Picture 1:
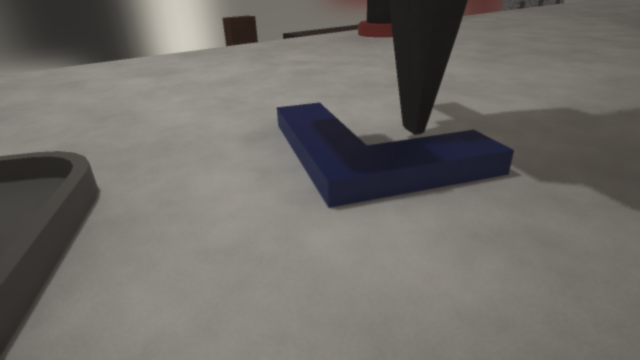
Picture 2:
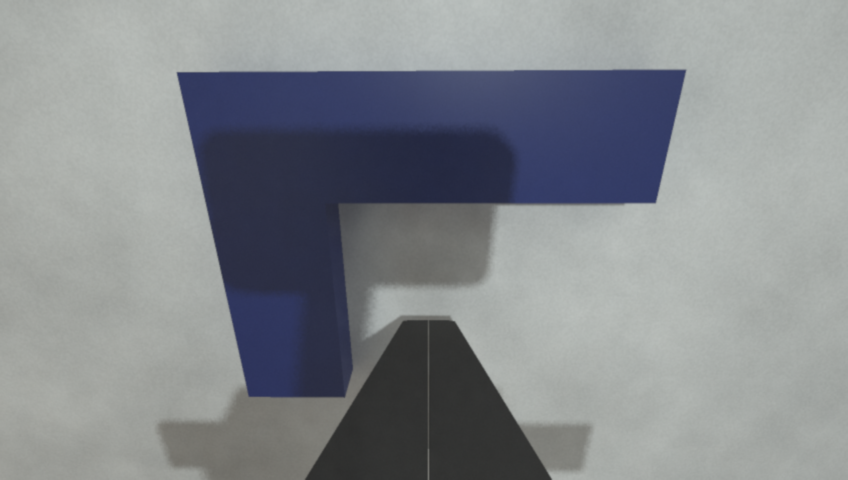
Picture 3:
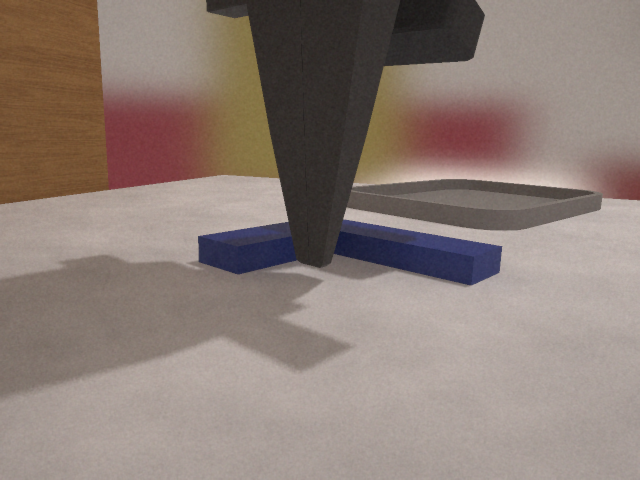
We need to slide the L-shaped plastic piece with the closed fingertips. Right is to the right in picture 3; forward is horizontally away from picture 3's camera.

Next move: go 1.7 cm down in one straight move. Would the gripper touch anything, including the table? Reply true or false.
true
